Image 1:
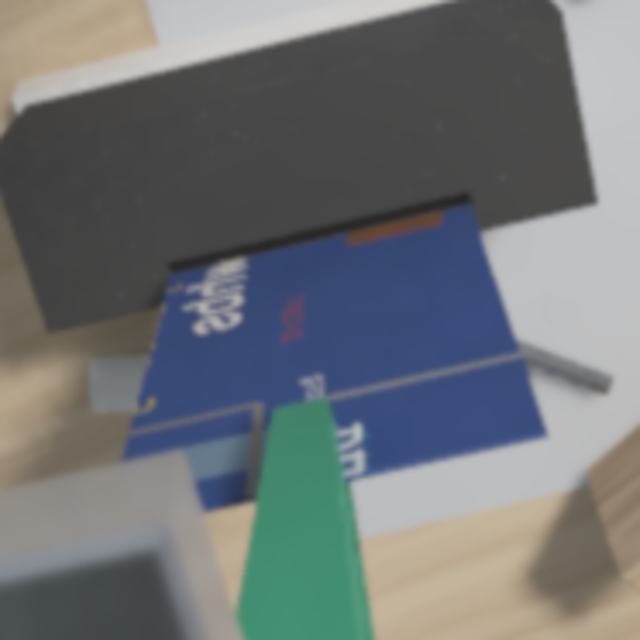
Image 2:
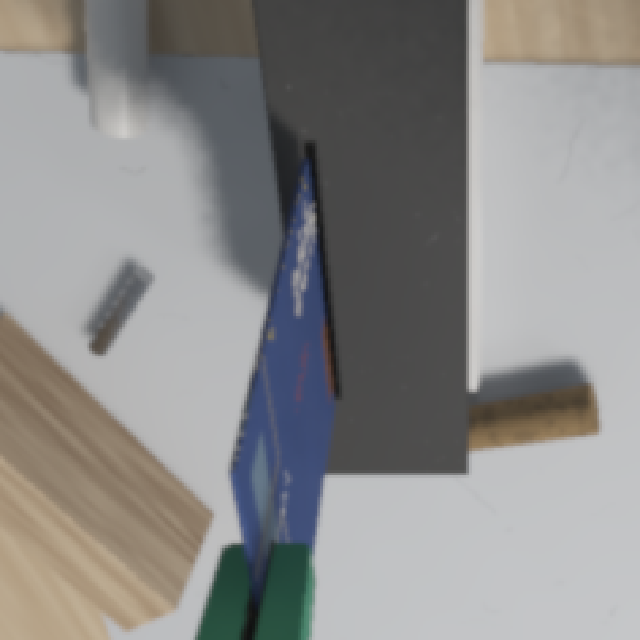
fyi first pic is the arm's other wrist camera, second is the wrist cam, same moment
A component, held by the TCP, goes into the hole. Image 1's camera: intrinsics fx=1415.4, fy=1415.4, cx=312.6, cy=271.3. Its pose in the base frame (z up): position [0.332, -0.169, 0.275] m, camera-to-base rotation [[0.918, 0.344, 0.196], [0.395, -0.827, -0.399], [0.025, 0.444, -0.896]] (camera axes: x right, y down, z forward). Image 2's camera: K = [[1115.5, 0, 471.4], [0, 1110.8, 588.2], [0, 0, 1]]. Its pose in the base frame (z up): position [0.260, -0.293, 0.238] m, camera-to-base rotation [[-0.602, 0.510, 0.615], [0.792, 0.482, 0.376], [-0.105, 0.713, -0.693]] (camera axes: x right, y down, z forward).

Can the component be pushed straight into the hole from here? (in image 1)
Yes. It's lined up and straight, so push it straight in.
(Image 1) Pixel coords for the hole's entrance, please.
(317, 235)
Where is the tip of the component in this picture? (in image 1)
(319, 242)
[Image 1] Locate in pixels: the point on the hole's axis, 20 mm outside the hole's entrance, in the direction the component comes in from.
(317, 275)
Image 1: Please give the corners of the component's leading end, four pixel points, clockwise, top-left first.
(178, 273), (463, 206), (464, 211), (179, 278)
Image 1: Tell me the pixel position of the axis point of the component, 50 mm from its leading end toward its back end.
(321, 359)
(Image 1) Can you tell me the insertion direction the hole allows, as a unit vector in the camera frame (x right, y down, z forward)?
[0.00, -0.35, 0.94]
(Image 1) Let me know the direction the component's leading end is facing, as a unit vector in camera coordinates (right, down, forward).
[0.00, -0.35, 0.94]
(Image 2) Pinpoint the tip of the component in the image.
(320, 293)
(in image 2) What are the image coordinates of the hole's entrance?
(322, 281)
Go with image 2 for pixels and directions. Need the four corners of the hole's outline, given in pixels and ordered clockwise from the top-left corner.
(302, 145), (313, 145), (339, 394), (330, 394)
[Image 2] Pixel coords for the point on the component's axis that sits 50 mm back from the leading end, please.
(290, 457)
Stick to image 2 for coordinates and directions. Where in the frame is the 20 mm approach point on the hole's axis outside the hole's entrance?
(312, 338)
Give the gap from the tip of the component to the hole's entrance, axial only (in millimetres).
4 mm
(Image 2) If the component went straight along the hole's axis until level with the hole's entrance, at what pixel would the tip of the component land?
(322, 283)
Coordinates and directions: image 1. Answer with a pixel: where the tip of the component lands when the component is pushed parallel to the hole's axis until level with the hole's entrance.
(319, 235)
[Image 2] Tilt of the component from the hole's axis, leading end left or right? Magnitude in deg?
0°
